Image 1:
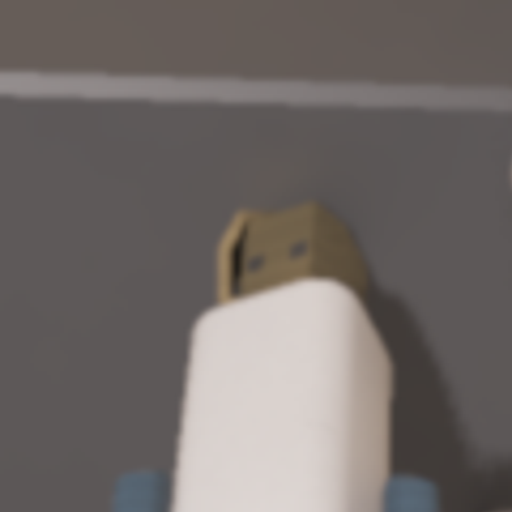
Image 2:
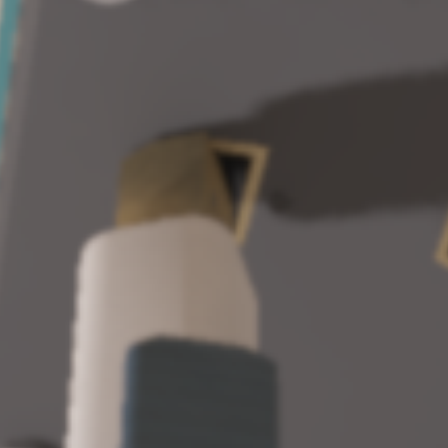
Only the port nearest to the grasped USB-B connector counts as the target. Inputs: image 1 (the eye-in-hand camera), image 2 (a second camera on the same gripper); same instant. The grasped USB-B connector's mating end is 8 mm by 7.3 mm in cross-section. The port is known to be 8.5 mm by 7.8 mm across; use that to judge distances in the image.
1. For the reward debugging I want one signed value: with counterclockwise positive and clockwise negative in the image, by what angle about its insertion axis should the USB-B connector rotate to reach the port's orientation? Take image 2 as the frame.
-26°
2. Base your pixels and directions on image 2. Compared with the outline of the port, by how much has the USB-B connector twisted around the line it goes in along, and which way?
Anticlockwise, 26°.
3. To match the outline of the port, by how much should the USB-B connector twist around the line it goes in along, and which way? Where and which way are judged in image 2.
Clockwise, 26°.
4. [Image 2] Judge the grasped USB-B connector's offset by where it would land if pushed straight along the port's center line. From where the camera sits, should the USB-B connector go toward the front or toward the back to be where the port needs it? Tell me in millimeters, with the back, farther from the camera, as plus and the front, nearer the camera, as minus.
+2 mm
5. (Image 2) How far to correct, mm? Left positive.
-2 mm
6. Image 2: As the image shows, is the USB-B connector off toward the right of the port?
No
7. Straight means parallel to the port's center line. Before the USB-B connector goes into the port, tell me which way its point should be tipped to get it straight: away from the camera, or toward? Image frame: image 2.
Away
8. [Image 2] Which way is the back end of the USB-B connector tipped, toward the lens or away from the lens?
Away from the lens
